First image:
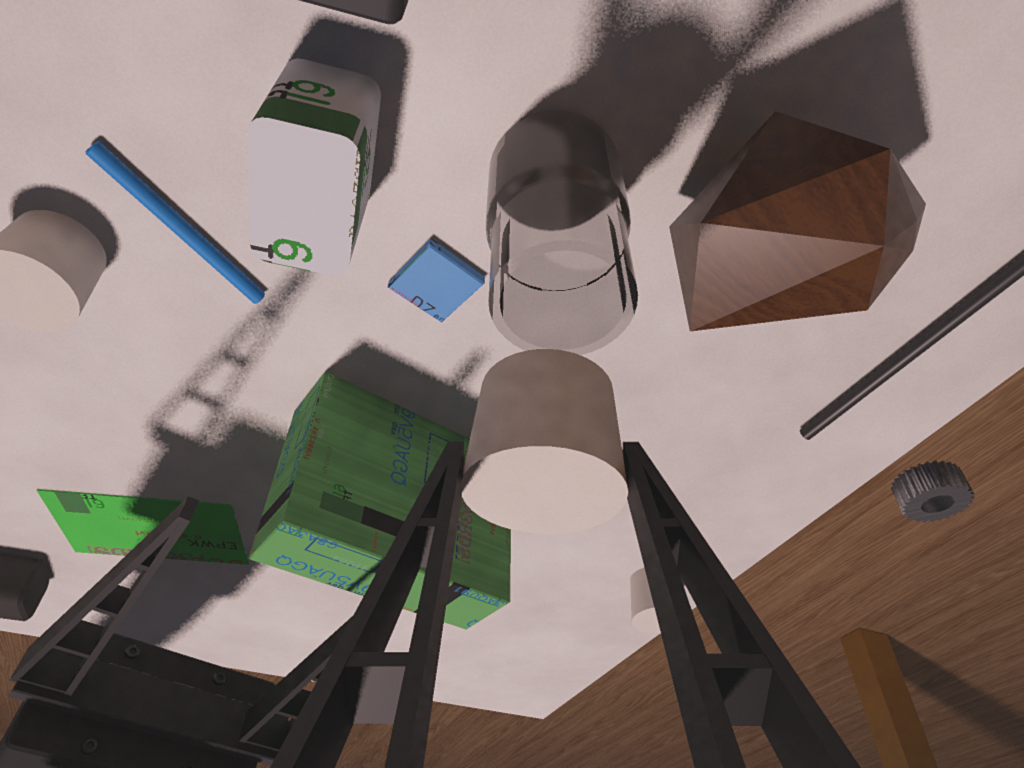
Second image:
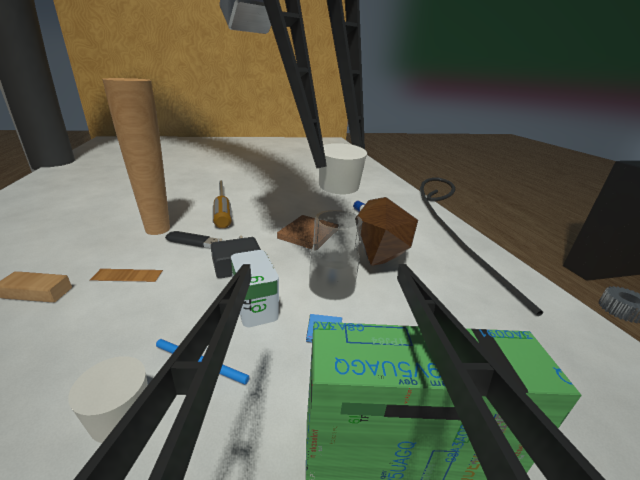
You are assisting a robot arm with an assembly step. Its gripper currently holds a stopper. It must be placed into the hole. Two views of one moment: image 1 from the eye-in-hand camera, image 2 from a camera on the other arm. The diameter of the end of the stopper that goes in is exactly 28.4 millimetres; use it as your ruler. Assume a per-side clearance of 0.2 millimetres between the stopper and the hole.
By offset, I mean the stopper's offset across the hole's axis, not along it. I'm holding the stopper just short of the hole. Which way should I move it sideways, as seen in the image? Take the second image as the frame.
Right.
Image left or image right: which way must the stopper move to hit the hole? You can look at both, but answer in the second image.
Image right
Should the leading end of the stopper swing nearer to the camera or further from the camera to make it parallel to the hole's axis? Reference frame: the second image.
Nearer
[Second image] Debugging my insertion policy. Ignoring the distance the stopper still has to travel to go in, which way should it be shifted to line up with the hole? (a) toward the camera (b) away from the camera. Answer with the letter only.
b
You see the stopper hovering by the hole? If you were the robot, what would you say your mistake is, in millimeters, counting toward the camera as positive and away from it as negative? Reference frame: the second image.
+4.2 mm
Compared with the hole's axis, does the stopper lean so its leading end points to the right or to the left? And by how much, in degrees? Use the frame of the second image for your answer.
Left, 1°
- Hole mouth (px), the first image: (562,303)
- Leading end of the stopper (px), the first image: (546,393)
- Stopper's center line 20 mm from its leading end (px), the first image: (544,478)
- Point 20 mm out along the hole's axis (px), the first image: (567,364)
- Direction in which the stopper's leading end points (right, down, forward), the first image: [0.06, -0.77, 0.64]
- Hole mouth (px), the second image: (338,219)
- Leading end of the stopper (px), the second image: (338,185)
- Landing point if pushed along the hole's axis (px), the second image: (335,221)
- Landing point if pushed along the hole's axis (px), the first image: (543,309)
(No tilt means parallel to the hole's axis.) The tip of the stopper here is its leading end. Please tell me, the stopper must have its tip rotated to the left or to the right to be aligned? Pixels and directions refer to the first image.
To the left.
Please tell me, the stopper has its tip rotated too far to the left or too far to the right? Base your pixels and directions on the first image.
Too far to the right.
